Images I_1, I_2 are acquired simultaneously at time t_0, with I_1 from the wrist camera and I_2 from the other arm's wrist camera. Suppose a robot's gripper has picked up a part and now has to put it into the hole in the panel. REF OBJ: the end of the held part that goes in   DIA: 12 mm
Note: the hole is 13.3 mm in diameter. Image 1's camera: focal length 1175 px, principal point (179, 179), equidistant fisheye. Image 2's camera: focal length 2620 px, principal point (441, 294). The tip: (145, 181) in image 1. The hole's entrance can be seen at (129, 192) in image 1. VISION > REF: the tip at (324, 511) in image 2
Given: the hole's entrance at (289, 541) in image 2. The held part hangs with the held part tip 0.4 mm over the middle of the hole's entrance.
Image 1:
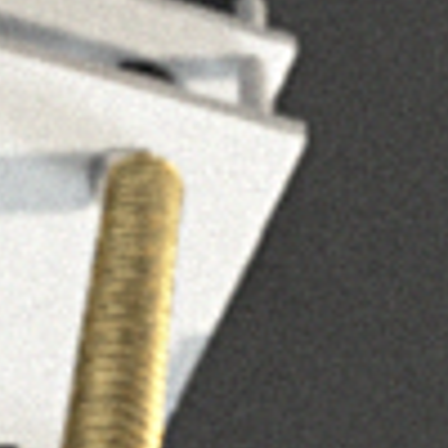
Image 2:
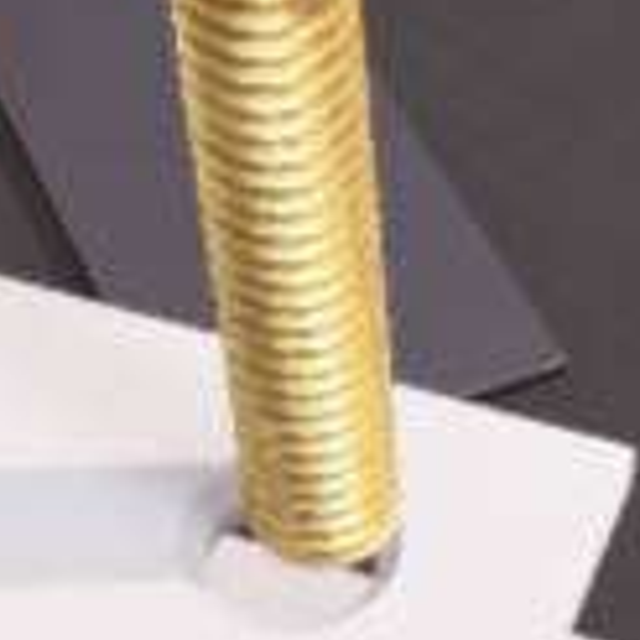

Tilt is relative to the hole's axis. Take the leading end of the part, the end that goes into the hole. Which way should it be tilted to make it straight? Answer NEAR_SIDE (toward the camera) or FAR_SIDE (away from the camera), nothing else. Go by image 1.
FAR_SIDE
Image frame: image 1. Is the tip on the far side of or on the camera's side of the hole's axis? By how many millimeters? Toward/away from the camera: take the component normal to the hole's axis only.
3 mm to the camera's side
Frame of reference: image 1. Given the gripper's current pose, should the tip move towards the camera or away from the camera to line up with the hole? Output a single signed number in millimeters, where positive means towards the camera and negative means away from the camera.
-3
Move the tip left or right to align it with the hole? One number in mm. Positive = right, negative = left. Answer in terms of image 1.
-2
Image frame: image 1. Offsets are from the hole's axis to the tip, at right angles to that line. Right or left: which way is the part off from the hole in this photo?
It's off to the right.
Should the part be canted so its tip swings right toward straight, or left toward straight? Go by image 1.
Left
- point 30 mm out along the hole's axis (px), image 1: (116, 331)
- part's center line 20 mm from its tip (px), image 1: (132, 272)
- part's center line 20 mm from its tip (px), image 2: (304, 335)
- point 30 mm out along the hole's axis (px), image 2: (271, 258)
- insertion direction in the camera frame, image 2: [0.00, 0.70, 0.71]
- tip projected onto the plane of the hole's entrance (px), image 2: (324, 515)
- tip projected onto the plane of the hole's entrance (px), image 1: (145, 179)
